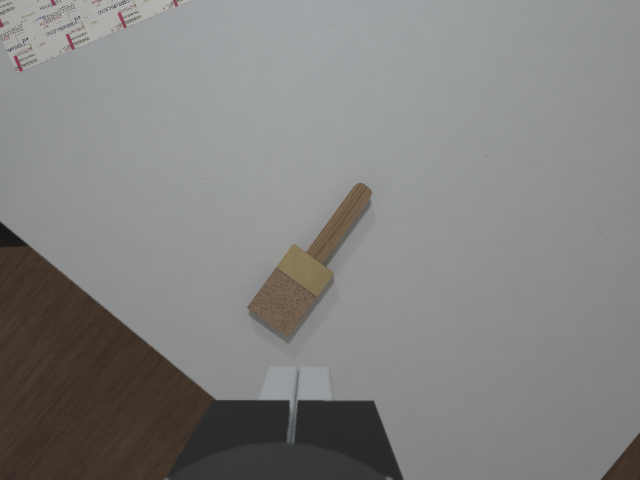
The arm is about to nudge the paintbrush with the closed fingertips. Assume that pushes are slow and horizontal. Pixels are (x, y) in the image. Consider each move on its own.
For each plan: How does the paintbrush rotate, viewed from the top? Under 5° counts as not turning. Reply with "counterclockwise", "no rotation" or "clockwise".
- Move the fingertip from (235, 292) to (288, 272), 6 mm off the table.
counterclockwise
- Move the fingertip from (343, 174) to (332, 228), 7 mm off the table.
clockwise
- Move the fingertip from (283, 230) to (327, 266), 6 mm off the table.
clockwise
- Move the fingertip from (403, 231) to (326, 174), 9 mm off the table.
counterclockwise
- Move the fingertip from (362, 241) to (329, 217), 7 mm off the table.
counterclockwise
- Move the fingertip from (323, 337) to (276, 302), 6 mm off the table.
clockwise
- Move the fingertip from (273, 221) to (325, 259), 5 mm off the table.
clockwise
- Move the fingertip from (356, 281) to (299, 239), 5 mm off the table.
counterclockwise
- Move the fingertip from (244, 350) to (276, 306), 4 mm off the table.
no rotation
